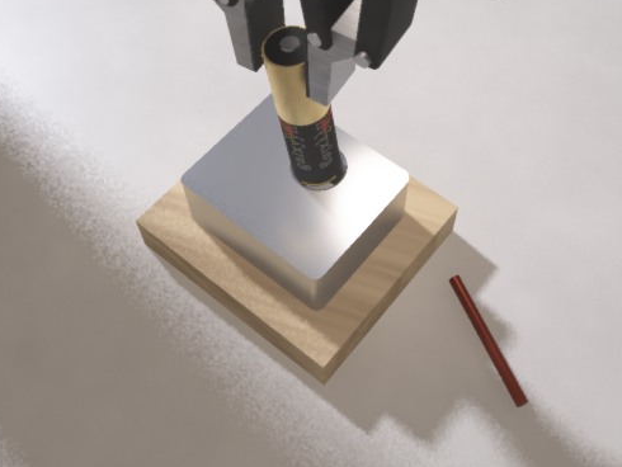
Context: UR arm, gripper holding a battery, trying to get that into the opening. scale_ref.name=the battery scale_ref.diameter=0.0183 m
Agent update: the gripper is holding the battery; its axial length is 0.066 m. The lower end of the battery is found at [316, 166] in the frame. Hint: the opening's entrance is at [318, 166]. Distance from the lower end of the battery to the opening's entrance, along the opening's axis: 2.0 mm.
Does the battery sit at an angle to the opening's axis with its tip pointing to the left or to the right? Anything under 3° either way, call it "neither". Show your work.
Tip at [316, 166]
50 mm back along its center line: [297, 77]
If it were straight, that would be at [313, 80]
The difference has a component of 16.2 px to the left
At about 3.11 px/mm, that's 16.2 / 3.11 = 5.2 mm
Its top leans asin(5.2 / 50) = 6° that way, so its tip points to the right
Answer: right
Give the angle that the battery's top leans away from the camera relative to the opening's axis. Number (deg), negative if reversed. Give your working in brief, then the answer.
If it were straight, the battery would be seen about 33° from end-on
It's seen about 36° from end-on
Its top leans 36 - 33 = 3° further from the camera, so its tip points nearer to the camera
Answer: 3
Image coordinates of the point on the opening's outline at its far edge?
[318, 145]
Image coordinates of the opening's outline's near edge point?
[319, 187]
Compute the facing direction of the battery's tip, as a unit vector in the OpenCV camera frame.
[0.09, 0.57, 0.82]
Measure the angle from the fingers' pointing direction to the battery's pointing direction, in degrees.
6°
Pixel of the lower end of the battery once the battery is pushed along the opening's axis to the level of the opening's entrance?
[317, 169]
